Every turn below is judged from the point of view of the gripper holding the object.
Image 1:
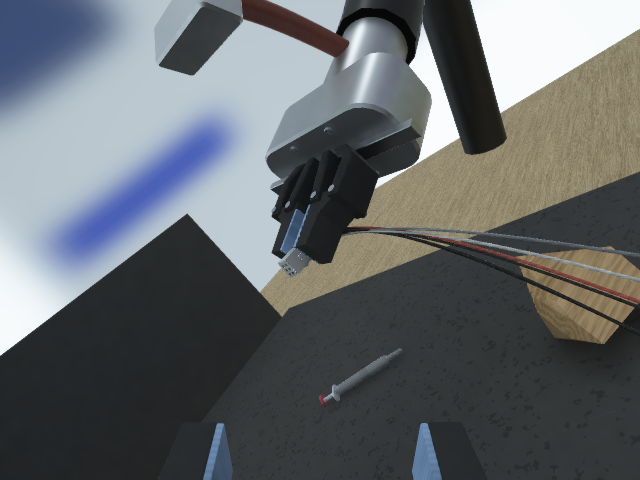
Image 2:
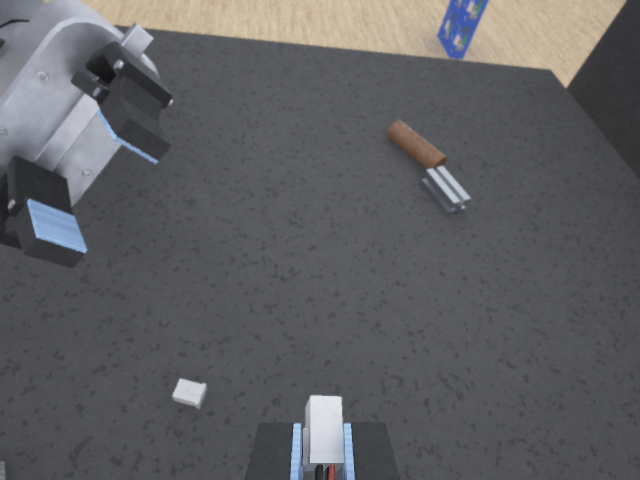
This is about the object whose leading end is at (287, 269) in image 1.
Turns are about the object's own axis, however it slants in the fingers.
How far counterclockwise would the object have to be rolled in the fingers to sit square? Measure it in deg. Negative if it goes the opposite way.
8.9
